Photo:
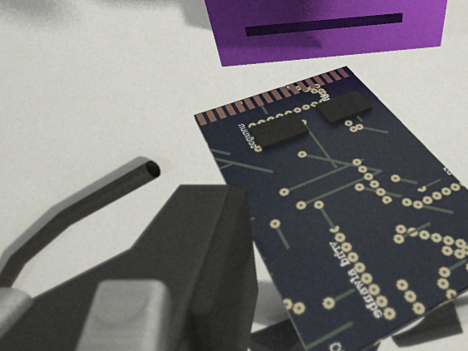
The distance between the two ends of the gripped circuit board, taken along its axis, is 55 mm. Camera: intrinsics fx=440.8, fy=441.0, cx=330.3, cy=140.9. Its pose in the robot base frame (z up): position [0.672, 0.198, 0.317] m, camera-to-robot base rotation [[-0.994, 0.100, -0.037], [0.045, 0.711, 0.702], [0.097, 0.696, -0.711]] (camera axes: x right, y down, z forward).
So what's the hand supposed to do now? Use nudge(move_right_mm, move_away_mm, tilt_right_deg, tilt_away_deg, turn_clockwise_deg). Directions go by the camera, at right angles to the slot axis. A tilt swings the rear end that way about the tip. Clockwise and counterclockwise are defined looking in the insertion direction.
nudge(12.2, -6.8, -23, 0, -2)

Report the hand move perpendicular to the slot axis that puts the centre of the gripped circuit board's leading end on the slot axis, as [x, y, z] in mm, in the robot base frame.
[-12.3, -6.5, 0.0]

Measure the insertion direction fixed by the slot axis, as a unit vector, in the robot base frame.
[0.00, 0.00, -1.00]

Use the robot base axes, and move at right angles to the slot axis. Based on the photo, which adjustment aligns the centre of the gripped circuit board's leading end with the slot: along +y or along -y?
-y

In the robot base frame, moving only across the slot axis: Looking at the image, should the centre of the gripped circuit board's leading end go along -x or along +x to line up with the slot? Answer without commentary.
-x

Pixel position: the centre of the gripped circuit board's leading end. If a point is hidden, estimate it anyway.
(274, 91)

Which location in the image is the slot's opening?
(324, 24)

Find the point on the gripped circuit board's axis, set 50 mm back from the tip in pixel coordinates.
(413, 282)

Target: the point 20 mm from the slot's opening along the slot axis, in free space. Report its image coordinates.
(333, 76)

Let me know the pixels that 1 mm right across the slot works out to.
4.4

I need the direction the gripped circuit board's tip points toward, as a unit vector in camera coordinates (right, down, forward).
[-0.48, -0.61, 0.63]

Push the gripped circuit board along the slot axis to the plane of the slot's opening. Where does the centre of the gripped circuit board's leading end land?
(274, 54)
